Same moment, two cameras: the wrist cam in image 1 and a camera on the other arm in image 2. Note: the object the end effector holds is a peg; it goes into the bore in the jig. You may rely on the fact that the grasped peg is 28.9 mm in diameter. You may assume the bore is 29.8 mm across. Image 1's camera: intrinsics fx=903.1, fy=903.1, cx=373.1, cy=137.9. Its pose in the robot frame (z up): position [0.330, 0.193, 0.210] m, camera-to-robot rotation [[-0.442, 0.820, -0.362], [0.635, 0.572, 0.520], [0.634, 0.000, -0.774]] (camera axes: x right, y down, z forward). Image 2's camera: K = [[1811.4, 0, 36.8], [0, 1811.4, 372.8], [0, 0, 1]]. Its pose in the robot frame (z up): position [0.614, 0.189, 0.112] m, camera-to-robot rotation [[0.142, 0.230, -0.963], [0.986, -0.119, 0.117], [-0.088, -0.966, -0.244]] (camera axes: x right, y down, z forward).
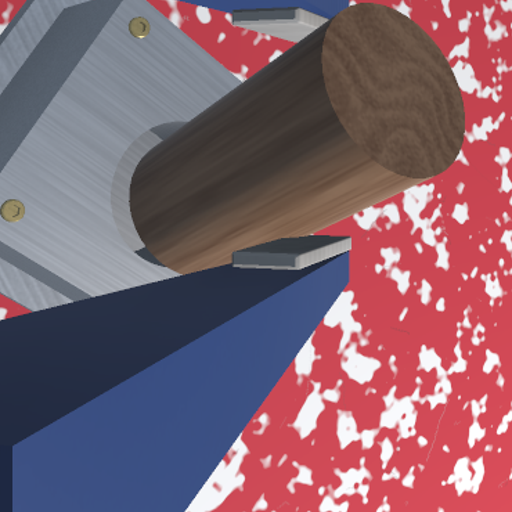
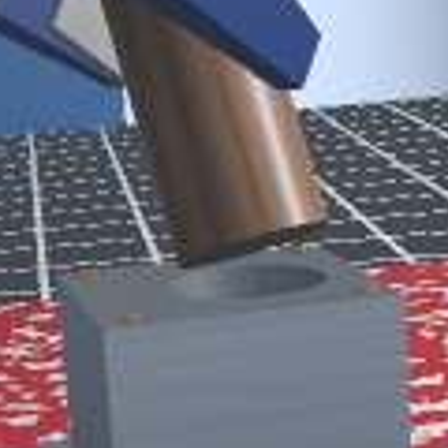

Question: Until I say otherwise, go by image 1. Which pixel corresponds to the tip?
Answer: (197, 207)
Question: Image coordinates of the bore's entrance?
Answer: (180, 194)
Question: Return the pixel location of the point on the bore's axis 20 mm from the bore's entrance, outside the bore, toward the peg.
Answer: (231, 199)
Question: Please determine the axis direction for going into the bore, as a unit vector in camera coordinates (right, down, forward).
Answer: [-0.63, 0.00, 0.77]
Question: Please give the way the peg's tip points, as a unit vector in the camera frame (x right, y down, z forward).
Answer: [-0.64, 0.35, 0.68]
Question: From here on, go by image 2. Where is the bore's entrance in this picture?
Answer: (247, 281)
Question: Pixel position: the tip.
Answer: (253, 245)
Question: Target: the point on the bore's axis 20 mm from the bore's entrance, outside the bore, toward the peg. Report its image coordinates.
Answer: (240, 175)
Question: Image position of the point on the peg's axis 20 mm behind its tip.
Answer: (222, 142)
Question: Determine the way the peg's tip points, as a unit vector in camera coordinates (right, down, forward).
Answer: [0.27, 0.96, -0.07]
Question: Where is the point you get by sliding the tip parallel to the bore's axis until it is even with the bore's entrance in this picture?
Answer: (255, 282)
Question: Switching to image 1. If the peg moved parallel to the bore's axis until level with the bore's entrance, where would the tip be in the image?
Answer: (180, 204)
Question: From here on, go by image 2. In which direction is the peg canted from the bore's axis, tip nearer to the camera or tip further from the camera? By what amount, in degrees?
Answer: 17° nearer
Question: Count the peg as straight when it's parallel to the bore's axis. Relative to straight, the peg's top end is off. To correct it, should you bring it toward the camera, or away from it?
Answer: toward
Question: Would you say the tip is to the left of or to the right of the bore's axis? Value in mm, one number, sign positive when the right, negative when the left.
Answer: 2
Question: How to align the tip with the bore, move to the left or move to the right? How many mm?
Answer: 2 mm left
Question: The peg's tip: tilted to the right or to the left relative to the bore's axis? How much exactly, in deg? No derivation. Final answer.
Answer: 13° right
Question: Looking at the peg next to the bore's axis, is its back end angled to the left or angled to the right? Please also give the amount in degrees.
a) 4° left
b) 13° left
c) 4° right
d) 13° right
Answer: b
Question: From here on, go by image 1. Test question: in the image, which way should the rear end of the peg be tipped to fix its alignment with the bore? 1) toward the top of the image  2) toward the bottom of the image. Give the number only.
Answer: 2
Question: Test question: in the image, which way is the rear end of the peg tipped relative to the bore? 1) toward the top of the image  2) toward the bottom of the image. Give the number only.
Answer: 1
